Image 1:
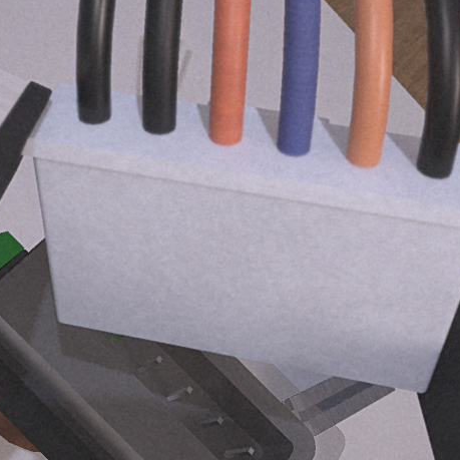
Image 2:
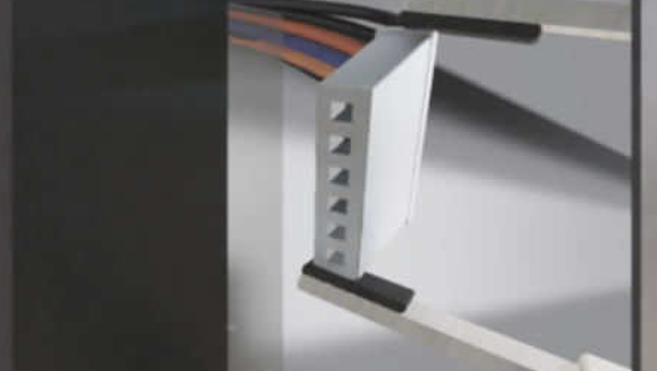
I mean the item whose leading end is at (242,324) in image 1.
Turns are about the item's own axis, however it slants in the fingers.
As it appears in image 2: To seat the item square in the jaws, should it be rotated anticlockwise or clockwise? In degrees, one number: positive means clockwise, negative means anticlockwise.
8

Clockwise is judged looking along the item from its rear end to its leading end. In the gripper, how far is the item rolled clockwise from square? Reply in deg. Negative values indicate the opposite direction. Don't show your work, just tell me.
8
